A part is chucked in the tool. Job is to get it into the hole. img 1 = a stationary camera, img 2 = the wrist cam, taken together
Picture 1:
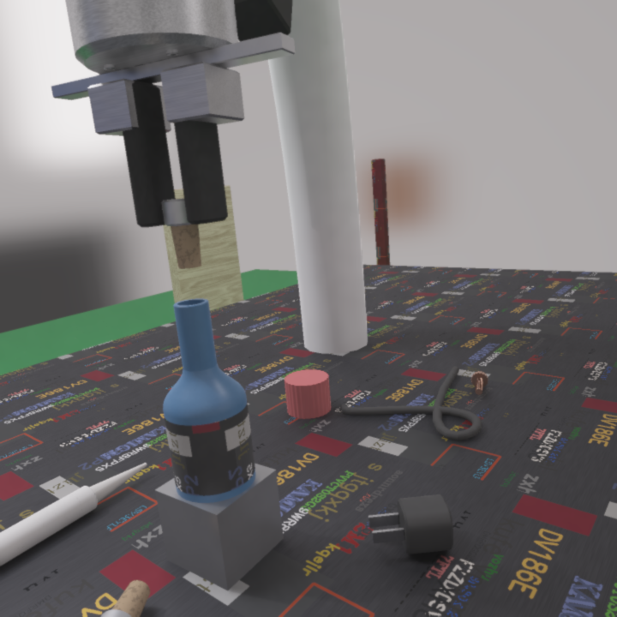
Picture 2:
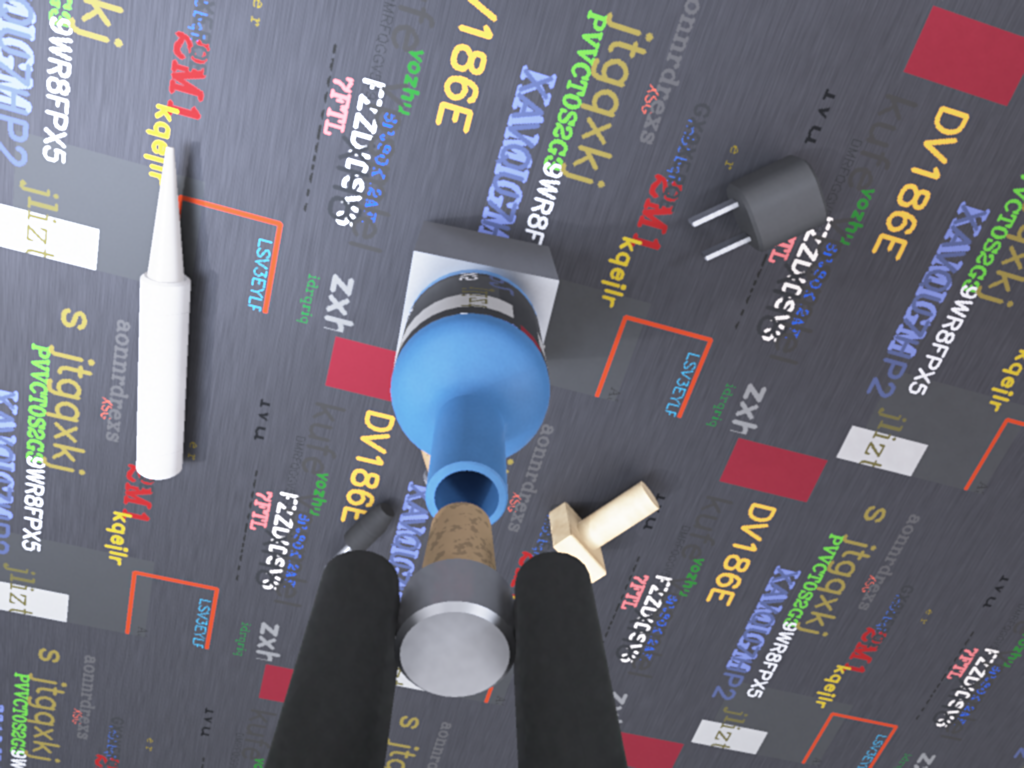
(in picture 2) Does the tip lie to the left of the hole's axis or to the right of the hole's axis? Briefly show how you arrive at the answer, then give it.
Tip at [461, 527], hole at [466, 498]
Gap along the axis ≈ 16.5 mm
Pushed straight in, it lands at [463, 480]
Its miss has a component of 4.0 px to the left
Scale that way ≈ 5.01 px/mm
Offset = 4.0 / 5.01 = 0.8 mm
Answer: left
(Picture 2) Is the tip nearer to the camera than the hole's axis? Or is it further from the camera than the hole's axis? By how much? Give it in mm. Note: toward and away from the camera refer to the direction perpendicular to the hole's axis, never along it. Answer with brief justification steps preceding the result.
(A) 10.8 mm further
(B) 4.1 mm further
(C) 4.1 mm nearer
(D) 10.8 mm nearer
Picture 2: tip at [461, 527], hole at [466, 498]
Picture 1: tip at [190, 266], hole at [191, 302]
Let g be the gap along the axis, d the offset away from picture 2's camera, and s the offset to the right in picture 2
s ≈ -0.8 mm
In picture 2 it looks 5.3 mm out along the axis: 0.53 g + 0.85 d = 5.3
In picture 1 it looks 16.9 mm out along the axis: 0.98 g - 0.15 d - 0.12 s = 16.9
Solving: g = 16.5 mm, d = -4.1 mm
Answer: C
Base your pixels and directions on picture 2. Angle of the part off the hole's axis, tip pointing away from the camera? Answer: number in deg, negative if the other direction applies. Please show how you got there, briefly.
If it were straight, the part would be seen about 34° from end-on
It's seen about 34° from end-on
Its back end leans 34 - 34 = 0°
Answer: 0
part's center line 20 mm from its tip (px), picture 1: [184, 224]
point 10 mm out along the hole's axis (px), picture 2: [465, 526]
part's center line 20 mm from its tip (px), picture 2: [457, 600]
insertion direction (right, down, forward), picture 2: [-0.03, -0.40, 0.91]
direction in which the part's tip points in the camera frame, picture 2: [-0.03, -0.40, 0.92]
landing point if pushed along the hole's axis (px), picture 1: [194, 300]
